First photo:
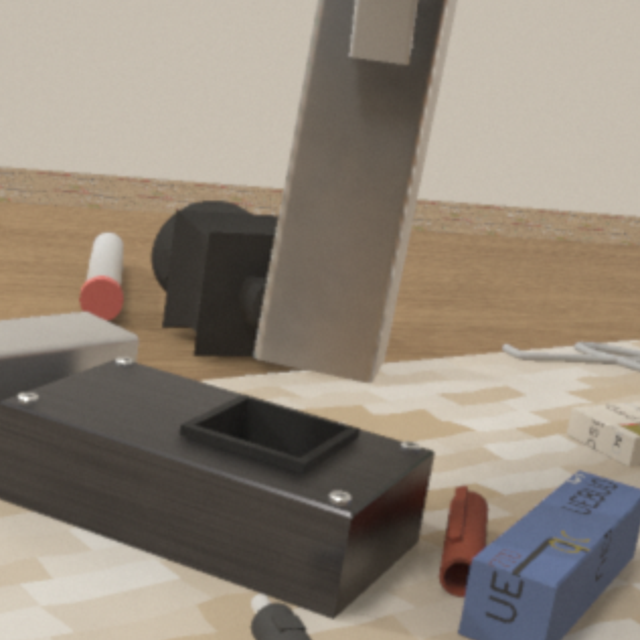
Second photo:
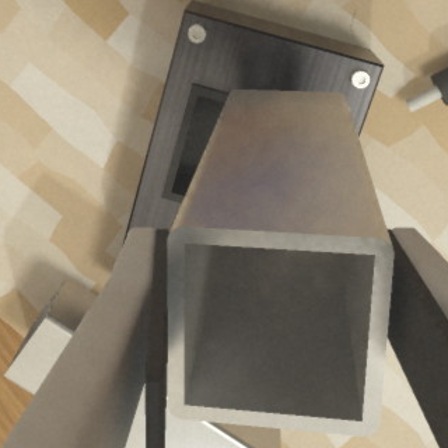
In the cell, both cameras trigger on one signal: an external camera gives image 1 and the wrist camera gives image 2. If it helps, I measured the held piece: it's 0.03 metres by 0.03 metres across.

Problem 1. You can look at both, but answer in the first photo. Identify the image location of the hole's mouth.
(272, 426)
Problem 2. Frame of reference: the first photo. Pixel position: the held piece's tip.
(321, 358)
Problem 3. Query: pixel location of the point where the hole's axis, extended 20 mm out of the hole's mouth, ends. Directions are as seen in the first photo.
(283, 356)
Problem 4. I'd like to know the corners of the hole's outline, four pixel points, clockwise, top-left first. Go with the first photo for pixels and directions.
(193, 424), (247, 398), (348, 428), (300, 458)
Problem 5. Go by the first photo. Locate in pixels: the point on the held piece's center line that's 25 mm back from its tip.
(339, 262)
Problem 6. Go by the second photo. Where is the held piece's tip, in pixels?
(285, 147)
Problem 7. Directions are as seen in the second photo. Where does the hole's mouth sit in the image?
(235, 159)
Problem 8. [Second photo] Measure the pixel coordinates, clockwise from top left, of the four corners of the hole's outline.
(198, 95), (302, 124), (270, 220), (171, 192)
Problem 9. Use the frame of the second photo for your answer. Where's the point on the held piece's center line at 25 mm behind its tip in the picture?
(283, 177)
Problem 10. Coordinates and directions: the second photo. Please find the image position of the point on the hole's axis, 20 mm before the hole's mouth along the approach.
(233, 181)
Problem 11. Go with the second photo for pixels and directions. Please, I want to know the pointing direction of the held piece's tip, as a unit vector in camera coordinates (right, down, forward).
[0.15, -0.26, 0.95]
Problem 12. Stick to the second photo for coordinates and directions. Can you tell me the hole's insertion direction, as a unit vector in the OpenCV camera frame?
[0.09, -0.28, 0.95]
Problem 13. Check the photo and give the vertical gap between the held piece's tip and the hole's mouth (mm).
25
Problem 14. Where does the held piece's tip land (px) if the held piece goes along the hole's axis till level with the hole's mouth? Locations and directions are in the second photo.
(281, 122)
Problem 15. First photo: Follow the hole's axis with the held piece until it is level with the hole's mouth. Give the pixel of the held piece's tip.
(306, 451)
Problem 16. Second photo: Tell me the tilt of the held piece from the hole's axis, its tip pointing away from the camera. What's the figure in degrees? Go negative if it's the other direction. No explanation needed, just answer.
2
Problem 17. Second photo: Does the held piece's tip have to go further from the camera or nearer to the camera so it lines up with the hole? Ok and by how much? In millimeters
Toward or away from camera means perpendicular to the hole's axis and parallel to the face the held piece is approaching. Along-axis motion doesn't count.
11 mm further
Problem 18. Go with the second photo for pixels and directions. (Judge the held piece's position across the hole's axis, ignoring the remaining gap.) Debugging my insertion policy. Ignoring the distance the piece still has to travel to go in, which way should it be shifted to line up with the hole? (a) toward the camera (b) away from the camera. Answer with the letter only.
b
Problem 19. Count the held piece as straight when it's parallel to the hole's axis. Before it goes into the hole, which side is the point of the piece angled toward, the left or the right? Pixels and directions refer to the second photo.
It's angled toward the right.
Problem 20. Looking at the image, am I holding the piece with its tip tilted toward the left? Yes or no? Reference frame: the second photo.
No
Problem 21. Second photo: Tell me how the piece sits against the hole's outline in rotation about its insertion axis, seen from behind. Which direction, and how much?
Counterclockwise, 15 degrees
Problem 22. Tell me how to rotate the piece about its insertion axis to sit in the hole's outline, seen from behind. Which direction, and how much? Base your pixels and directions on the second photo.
Clockwise, 15 degrees
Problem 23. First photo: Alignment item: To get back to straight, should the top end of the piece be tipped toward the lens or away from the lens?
The top end should be tipped 3° toward the lens.
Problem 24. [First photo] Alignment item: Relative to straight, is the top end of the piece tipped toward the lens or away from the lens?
The top end is tipped 3° away from the lens.
